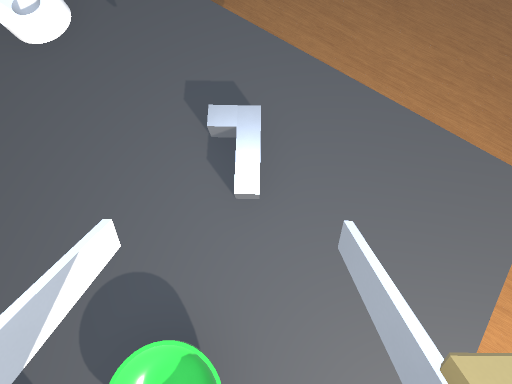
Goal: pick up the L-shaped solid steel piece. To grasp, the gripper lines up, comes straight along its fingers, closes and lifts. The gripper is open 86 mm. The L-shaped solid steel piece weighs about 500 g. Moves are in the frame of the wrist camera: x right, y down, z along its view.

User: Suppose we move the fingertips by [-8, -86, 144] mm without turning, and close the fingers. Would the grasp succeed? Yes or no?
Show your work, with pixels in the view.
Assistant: Open fingertips: [196, 123] and [279, 123]
Their height above the table: 11 mm
Way in: clear.
The fingers overlap it by 22 mm from their tips.
Width at the pads: 52 mm
Once gripped, the pads press on it head-on.
Weight: about 500 g
Center of mass: [242, 144]
The pads can hold that.
Answer: Yes

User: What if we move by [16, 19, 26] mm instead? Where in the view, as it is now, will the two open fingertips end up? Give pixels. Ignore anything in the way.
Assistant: [180, 261] and [351, 262]

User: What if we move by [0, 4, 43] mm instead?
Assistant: [163, 226] and [312, 227]

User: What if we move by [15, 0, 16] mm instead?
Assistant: [172, 225] and [360, 226]

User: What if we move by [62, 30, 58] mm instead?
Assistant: [269, 262] and [401, 263]
